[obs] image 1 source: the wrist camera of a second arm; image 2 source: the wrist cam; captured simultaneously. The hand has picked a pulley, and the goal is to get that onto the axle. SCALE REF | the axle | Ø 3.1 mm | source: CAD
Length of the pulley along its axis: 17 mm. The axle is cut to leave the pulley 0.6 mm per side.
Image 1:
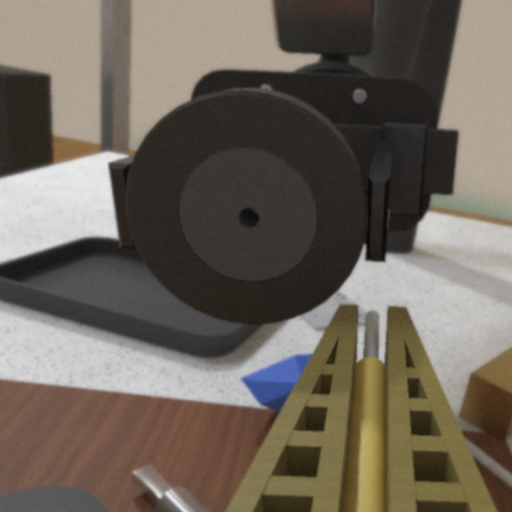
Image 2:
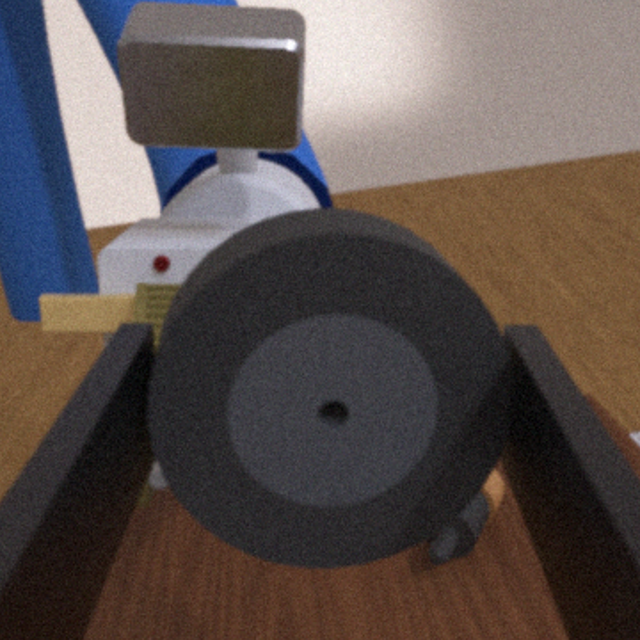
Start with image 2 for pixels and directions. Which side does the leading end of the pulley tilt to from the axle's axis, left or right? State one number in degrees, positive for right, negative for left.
-6
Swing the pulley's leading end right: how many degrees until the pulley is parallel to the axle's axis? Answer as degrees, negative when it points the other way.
6
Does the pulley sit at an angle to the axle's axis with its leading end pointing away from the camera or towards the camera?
towards
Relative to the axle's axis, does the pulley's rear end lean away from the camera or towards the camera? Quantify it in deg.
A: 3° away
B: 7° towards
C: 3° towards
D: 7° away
A
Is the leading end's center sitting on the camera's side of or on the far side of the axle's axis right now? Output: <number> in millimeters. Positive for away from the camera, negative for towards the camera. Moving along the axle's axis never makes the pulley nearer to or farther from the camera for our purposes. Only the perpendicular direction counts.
-25
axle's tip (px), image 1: (372, 316)
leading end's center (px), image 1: (249, 217)
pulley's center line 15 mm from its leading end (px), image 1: (258, 202)
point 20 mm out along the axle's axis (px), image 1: (374, 279)
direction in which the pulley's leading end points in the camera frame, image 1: [0.08, 0.37, -0.92]
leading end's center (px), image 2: (321, 369)
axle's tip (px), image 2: (158, 480)
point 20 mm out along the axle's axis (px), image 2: (136, 541)
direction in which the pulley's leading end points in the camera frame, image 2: [-0.08, -0.39, 0.92]
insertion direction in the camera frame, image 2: [0.00, -0.33, 0.95]
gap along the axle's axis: 3 mm
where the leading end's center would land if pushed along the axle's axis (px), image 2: (320, 362)
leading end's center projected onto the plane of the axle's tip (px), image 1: (245, 222)
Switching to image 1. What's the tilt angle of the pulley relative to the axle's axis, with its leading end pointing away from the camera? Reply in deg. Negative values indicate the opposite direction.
-5
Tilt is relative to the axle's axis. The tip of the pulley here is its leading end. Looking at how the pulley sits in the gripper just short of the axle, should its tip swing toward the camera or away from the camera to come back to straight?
Its tip should swing 5° away from the camera.
